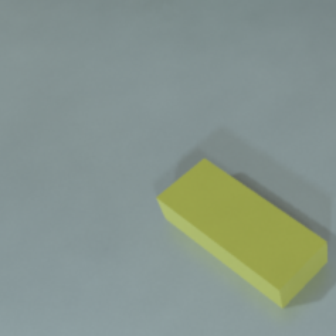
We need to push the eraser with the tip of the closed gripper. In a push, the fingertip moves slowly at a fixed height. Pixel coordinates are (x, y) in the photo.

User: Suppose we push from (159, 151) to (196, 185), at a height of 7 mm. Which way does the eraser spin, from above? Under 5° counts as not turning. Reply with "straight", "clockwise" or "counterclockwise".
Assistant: straight
